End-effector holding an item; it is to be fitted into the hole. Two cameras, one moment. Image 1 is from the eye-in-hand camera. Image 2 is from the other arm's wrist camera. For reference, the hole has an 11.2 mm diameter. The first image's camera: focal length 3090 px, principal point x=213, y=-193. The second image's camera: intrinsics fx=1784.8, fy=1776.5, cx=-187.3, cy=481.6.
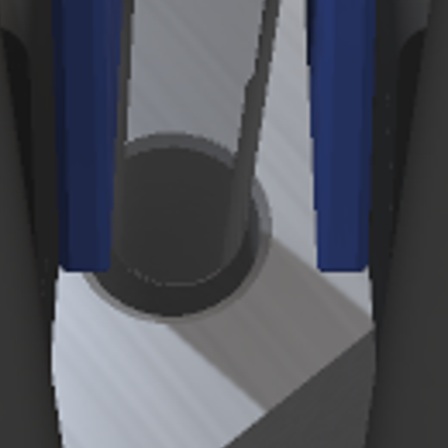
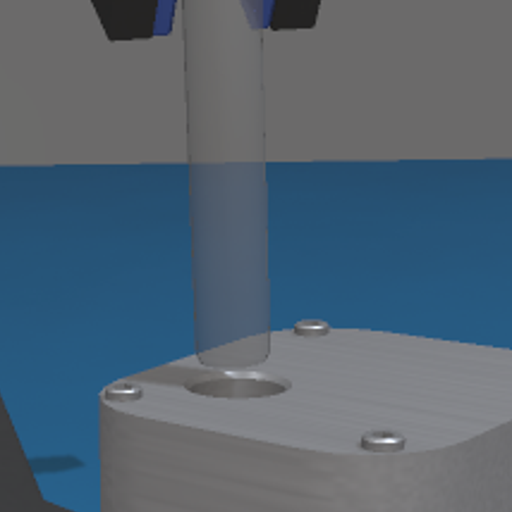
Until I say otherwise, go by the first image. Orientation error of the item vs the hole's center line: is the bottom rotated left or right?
left
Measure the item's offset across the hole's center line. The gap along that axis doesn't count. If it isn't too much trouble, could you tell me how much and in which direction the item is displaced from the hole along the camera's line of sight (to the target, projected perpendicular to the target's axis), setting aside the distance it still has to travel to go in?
0.9 mm toward the camera
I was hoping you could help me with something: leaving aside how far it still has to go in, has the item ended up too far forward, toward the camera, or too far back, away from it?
forward
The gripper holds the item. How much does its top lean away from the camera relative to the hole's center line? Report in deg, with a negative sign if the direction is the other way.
0
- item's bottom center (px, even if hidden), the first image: x=175, y=224
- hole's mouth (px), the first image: x=170, y=226
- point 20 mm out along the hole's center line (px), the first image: x=166, y=102
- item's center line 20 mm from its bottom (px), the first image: x=187, y=95
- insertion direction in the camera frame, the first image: [0.00, 0.47, 0.88]
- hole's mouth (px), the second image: x=237, y=384
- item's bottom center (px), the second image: x=233, y=359
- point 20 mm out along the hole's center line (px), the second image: x=239, y=216
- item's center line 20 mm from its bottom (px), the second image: x=227, y=192
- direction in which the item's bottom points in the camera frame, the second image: [0.10, 0.94, 0.31]
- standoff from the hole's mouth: 2.9 mm
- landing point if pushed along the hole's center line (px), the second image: x=232, y=382
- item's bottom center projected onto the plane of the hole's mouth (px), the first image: x=175, y=240
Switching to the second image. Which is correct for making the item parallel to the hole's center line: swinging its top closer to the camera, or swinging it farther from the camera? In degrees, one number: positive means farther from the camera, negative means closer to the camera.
1
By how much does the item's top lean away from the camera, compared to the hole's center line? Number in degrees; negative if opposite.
-1
